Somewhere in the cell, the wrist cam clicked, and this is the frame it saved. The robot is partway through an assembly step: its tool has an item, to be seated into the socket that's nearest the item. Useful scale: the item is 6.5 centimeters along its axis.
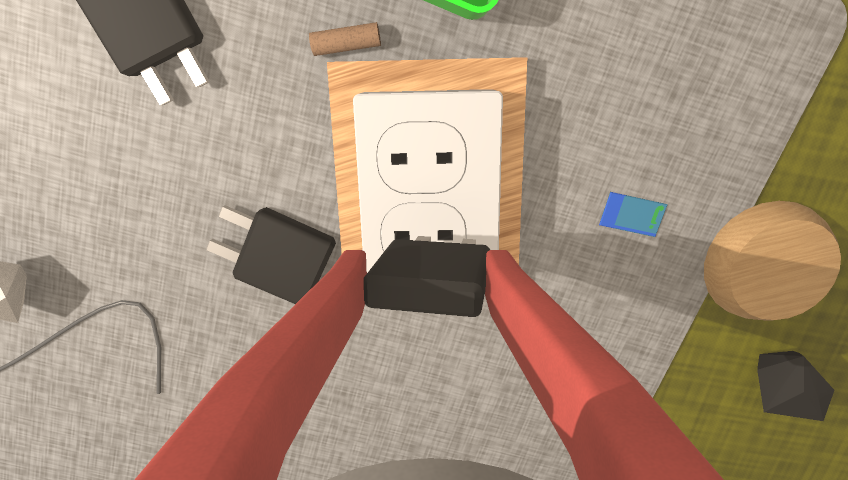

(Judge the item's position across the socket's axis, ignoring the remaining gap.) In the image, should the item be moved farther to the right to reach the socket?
No
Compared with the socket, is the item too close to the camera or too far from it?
Too close
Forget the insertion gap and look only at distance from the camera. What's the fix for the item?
Move it away from the camera.
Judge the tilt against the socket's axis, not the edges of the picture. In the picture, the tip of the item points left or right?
right
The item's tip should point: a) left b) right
a
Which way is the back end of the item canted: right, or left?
It's canted left.
